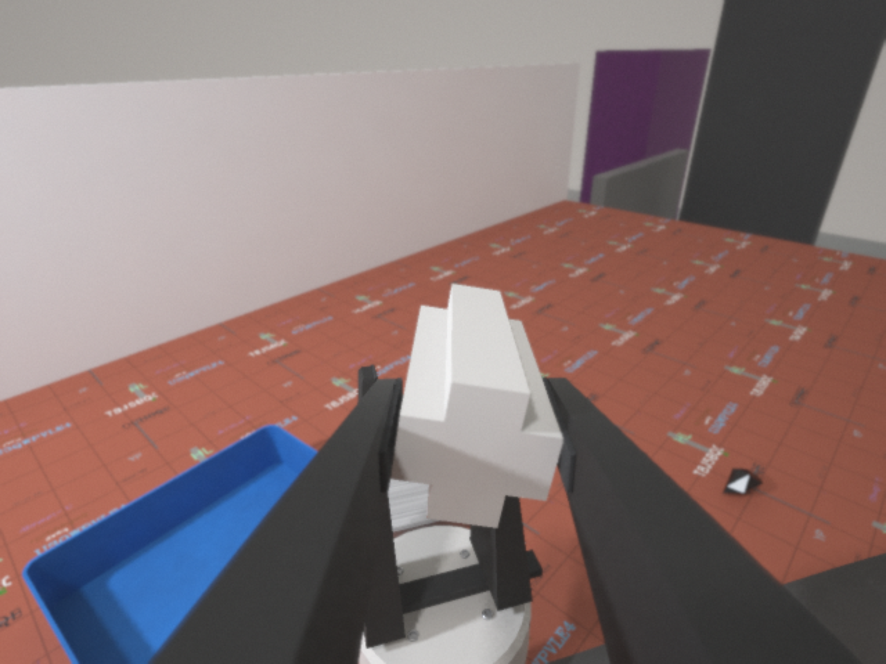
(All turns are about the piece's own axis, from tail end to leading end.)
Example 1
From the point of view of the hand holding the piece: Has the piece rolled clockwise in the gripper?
Yes

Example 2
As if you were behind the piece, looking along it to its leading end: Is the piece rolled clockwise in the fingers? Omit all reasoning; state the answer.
Yes

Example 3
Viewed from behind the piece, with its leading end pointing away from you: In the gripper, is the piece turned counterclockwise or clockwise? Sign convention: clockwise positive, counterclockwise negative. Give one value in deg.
+9.7

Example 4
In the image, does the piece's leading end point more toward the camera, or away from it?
Away

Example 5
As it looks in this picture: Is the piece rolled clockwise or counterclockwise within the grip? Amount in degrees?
Clockwise, 9.7 deg
